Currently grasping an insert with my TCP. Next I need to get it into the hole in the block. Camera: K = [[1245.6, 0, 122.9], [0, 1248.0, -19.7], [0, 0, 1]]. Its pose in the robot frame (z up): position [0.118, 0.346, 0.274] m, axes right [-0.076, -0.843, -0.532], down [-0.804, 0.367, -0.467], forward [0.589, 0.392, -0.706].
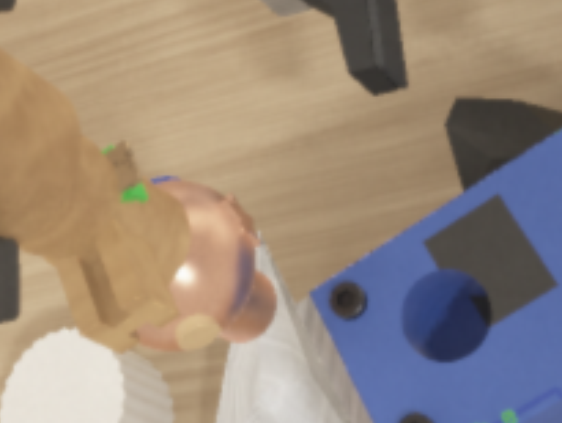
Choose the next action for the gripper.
Shift the insert 32.9 mm to the right and 7.2 mm toward the bottom of the picture. Then slide it straight in.
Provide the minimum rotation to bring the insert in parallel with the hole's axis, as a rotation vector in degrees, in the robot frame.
[0, 1, 0]
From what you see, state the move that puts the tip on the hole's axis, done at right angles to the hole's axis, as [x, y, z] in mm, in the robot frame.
[-10.2, -32.2, 0.0]
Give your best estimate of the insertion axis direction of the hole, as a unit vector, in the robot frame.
[0.00, 0.00, -1.00]
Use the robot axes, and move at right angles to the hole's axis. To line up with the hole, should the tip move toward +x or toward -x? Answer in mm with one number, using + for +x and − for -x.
-10.2
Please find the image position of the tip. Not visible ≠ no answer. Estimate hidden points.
(244, 306)
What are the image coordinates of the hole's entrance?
(445, 315)
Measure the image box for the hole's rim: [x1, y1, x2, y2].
[401, 269, 491, 362]
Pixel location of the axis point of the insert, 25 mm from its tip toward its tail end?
(167, 260)
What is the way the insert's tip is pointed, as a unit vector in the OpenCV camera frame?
[0.53, 0.46, 0.71]
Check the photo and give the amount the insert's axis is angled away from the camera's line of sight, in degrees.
31.6
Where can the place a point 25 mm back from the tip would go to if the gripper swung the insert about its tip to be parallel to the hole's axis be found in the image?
(167, 259)
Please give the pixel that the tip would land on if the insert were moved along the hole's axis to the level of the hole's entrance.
(245, 306)
